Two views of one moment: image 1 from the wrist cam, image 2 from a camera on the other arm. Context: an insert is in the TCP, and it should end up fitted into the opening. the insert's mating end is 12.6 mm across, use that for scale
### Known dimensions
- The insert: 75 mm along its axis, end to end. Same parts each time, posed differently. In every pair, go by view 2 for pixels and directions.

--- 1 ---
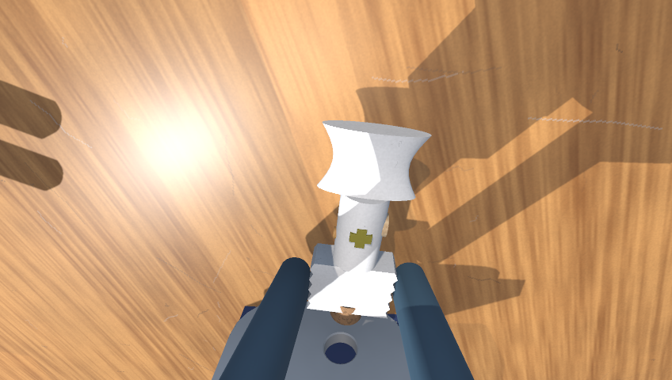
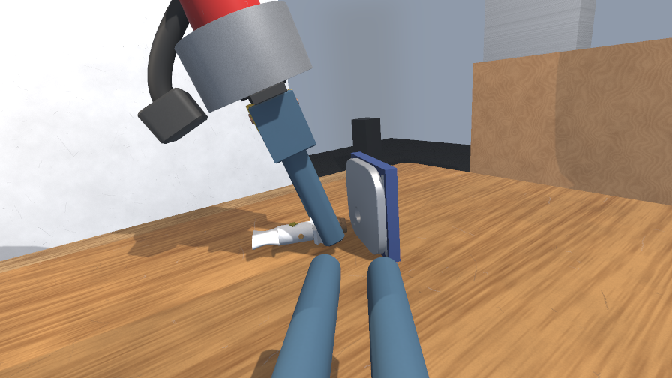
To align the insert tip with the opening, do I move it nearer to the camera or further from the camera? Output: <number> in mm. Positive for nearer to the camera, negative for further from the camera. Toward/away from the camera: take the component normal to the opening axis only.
4.4
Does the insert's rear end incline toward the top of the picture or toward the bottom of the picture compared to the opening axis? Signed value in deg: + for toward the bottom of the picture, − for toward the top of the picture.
-2
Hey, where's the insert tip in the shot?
(345, 225)
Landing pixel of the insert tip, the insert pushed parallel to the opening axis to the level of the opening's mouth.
(357, 222)
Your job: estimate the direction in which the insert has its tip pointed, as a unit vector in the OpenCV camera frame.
[0.98, -0.14, 0.15]

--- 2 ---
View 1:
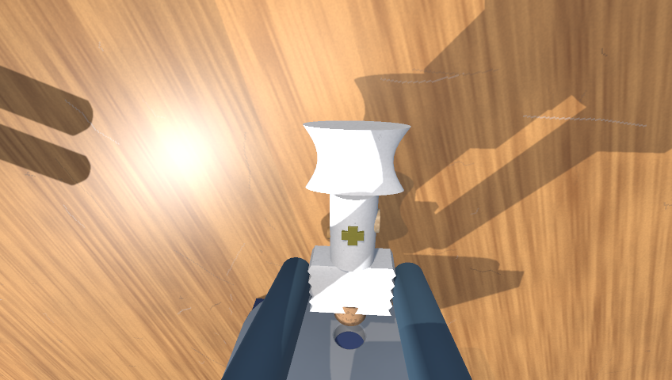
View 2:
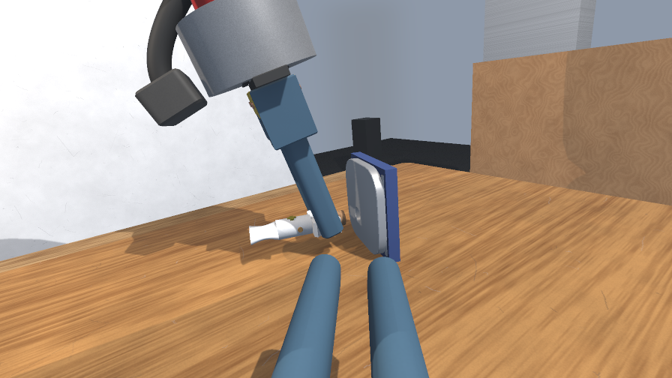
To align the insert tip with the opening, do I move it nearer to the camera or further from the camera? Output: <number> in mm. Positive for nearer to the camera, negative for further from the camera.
0.0
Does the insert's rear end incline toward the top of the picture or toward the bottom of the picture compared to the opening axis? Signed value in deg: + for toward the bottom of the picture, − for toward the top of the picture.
0
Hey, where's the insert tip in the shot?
(343, 217)
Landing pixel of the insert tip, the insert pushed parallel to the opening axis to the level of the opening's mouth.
(357, 214)
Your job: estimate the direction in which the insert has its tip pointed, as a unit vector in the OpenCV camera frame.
[0.96, -0.16, 0.25]
